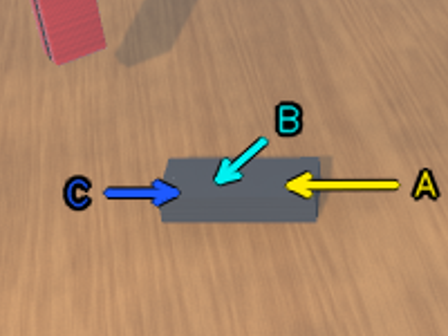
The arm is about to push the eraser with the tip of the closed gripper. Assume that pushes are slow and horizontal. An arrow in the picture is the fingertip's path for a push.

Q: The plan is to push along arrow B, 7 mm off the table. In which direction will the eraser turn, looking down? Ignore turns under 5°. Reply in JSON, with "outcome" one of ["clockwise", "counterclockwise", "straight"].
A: {"outcome": "counterclockwise"}
